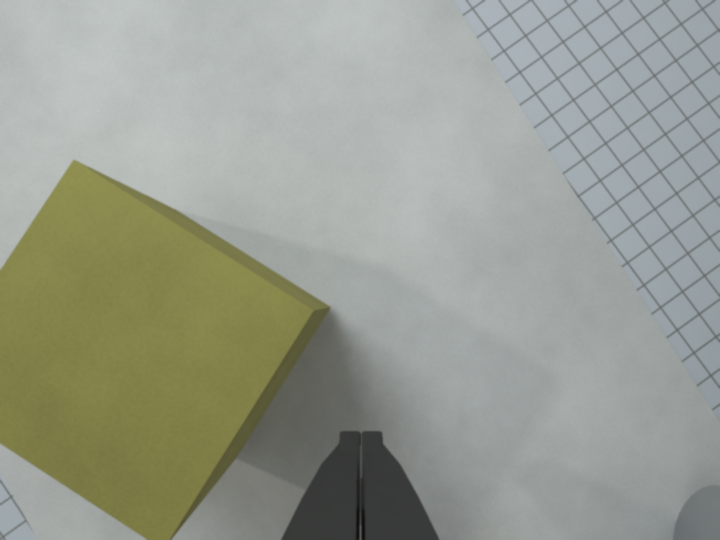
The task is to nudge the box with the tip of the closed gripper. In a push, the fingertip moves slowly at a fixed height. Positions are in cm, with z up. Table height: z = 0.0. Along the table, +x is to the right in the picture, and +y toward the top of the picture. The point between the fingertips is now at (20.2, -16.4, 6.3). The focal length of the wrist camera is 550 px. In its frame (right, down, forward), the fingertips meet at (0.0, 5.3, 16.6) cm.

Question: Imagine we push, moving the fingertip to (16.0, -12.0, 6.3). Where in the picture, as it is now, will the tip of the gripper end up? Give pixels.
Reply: (225, 299)

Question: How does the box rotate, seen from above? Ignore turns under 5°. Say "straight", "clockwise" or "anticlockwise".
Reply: anticlockwise

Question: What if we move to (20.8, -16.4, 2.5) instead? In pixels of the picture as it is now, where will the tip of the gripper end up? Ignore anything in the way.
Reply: (378, 418)

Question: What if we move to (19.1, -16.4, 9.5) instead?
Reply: (318, 479)

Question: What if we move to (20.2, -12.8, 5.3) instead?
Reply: (361, 321)

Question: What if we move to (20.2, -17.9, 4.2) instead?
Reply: (361, 474)

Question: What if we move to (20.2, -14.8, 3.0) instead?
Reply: (361, 376)

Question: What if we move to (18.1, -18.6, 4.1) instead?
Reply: (299, 491)

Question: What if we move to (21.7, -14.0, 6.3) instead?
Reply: (411, 364)
